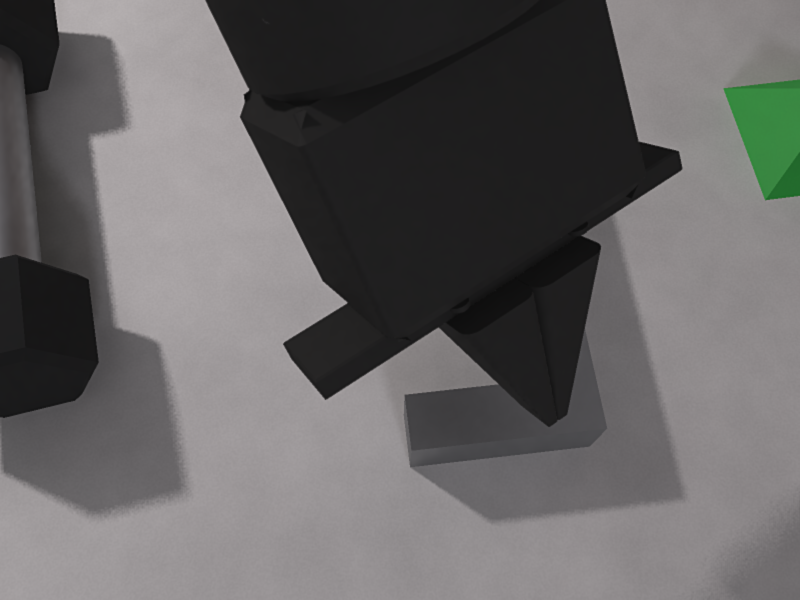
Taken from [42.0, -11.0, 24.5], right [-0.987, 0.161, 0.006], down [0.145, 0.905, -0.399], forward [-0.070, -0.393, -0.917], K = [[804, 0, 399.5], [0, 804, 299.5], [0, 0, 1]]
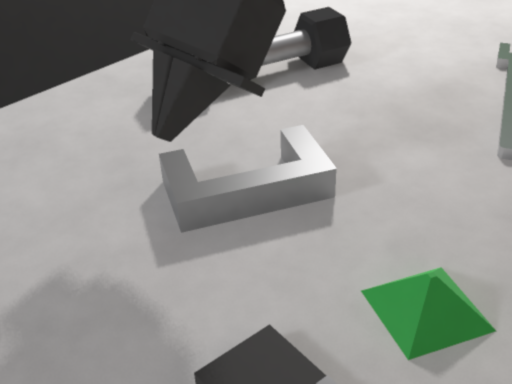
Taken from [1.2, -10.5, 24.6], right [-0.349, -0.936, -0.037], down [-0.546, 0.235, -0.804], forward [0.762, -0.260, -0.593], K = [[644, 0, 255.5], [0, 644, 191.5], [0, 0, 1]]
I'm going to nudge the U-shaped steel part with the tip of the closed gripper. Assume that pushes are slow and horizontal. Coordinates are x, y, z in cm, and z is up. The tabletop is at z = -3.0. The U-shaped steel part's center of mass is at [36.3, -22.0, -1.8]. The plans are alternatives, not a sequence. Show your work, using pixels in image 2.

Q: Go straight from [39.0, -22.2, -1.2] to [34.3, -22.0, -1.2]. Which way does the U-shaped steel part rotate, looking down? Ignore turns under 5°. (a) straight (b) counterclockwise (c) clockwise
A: Center of mass: [249, 181]
Path: [238, 155] to [259, 191]
Looking along the push, its line passes 0.1 cm left of the center of mass.
That leaves almost no lever to turn it.
Answer: a

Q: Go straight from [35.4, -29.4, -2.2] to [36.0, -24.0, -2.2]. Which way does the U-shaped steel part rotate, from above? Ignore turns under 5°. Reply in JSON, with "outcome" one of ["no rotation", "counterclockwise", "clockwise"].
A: Center of mass: [249, 181]
Path: [348, 169] to [276, 182]
Looking along the push, its line passes 0.1 cm left of the center of mass.
That leaves almost no lever to turn it.
Answer: {"outcome": "no rotation"}
